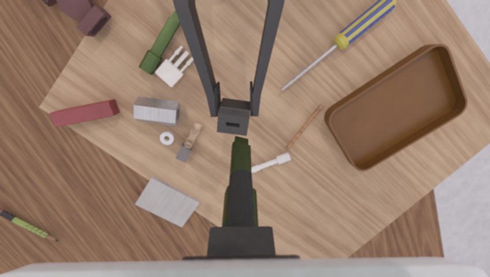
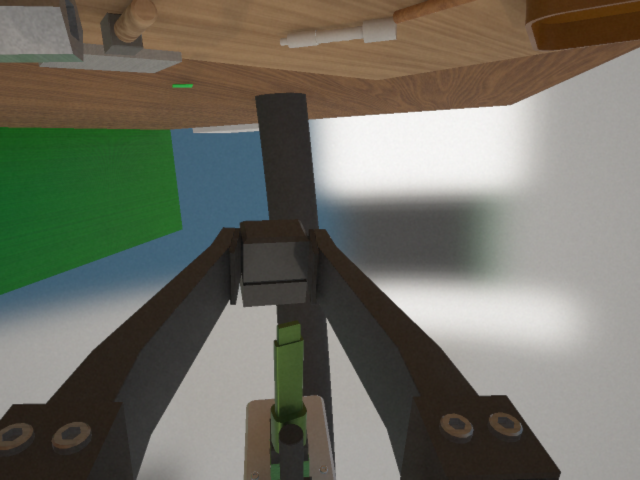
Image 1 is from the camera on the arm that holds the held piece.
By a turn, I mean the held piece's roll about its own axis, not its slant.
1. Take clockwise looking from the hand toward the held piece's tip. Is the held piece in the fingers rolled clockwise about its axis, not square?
Yes
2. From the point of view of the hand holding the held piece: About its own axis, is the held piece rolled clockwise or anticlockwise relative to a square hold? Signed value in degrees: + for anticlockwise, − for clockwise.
-17
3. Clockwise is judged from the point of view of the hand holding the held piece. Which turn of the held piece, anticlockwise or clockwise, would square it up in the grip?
Anticlockwise
